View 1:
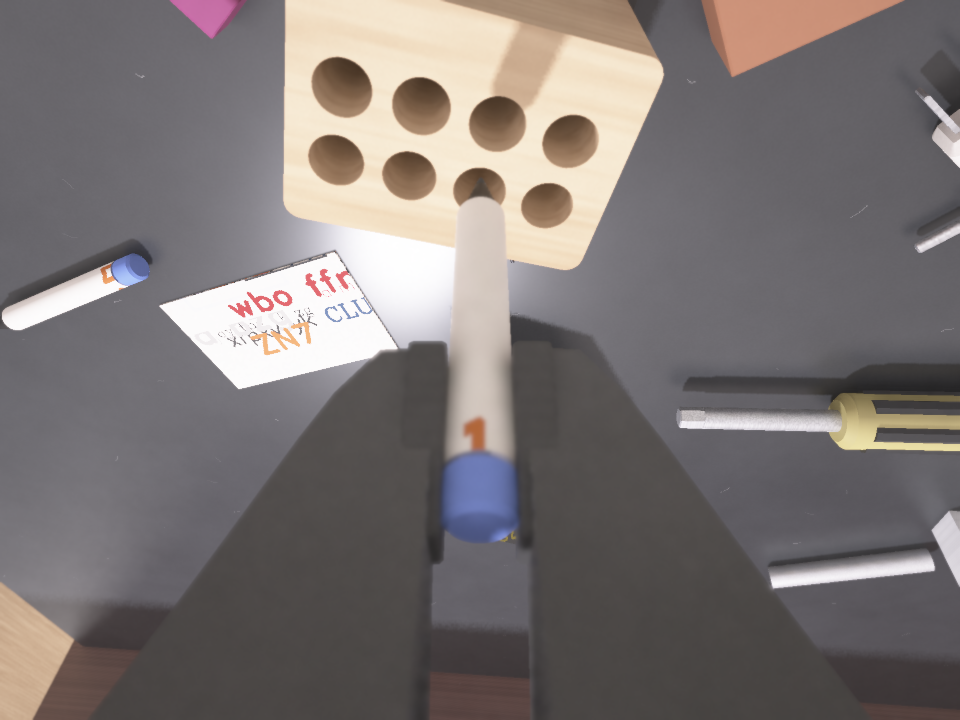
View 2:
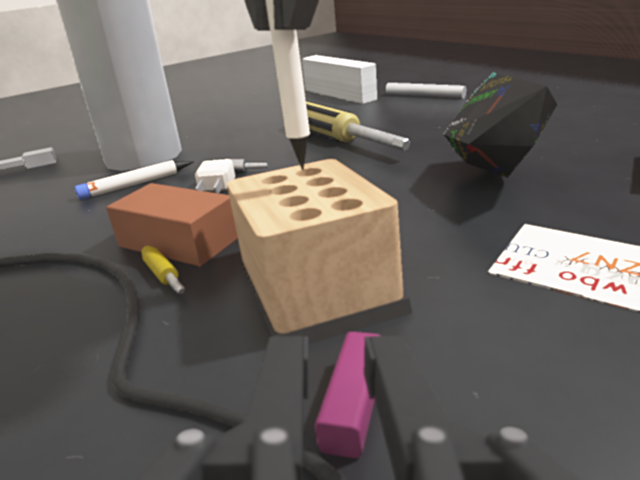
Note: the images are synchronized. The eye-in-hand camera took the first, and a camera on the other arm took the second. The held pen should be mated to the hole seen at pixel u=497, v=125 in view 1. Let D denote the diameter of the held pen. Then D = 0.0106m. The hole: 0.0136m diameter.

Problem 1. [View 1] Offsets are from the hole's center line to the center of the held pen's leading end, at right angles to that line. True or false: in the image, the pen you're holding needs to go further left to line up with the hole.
False

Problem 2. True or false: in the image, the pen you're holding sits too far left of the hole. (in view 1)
True

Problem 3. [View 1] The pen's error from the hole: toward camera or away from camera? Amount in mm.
Away from camera, 9.4 mm.
